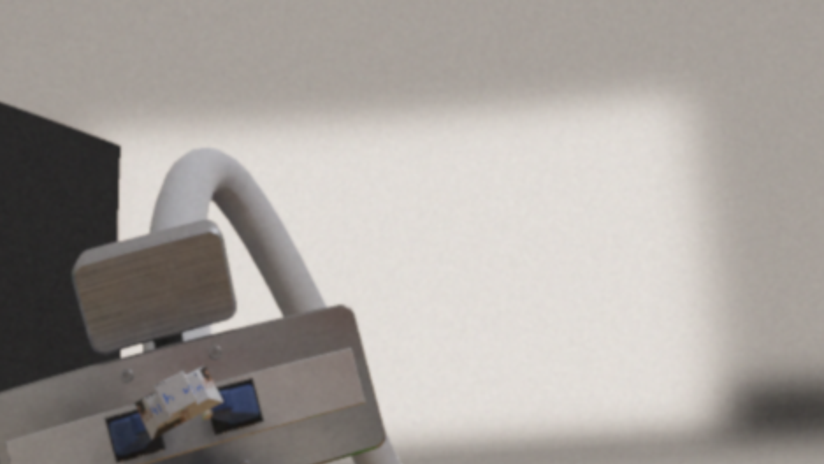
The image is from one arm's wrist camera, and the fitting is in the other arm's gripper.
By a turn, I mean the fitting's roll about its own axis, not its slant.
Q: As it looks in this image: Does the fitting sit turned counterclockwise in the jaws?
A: yes
